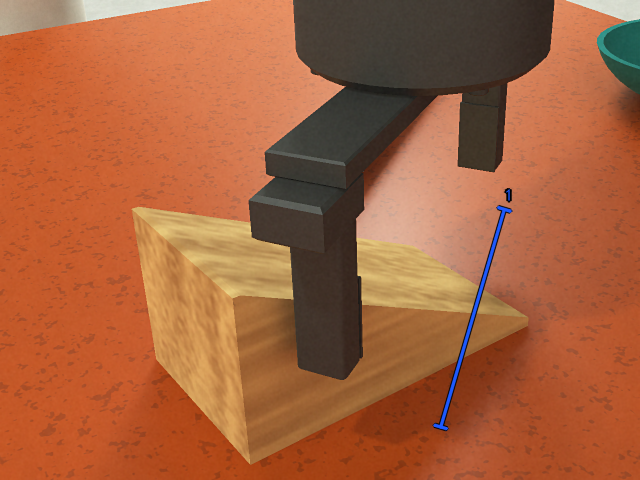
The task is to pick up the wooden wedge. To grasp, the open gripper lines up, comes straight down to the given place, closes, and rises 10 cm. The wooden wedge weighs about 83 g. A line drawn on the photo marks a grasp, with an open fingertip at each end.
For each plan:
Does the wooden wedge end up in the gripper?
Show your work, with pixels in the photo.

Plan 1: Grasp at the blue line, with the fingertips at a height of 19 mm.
Open fingertips: (440, 426) and (504, 209)
Way in: clear.
Between the pads: nothing. They close 2 mm short of it.
Answer: No.
